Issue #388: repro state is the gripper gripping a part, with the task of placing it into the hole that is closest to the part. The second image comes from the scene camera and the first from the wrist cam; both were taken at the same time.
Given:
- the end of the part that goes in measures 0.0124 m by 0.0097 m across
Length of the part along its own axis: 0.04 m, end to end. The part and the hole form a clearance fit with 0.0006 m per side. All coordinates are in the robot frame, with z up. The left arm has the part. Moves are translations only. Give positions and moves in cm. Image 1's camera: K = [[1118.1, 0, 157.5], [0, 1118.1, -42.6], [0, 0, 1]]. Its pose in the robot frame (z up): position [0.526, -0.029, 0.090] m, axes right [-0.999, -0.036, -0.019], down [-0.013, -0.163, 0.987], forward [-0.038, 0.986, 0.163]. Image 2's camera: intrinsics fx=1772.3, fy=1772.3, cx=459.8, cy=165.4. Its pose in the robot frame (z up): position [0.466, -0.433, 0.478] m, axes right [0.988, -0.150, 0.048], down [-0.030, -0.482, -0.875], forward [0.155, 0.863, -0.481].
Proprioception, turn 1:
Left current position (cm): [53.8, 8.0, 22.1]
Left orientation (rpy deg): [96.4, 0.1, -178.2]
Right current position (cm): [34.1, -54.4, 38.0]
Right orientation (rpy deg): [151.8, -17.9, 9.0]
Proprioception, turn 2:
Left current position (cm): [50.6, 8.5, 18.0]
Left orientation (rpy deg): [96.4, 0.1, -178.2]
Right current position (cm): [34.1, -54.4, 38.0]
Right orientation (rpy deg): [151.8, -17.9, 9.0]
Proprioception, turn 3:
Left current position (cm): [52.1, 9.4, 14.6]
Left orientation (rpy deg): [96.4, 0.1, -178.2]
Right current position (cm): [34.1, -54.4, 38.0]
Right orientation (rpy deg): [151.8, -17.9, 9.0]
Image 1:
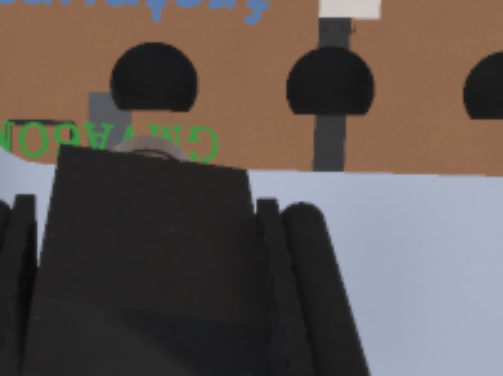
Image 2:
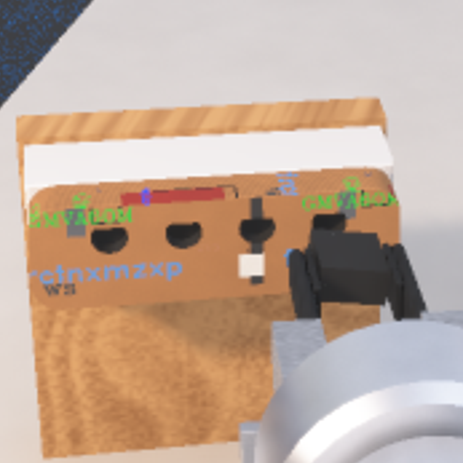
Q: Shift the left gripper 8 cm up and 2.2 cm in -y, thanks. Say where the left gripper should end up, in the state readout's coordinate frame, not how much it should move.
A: [52.1, 7.2, 22.6]

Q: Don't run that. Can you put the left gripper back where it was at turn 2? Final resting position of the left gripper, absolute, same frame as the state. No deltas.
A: [50.6, 8.5, 18.0]
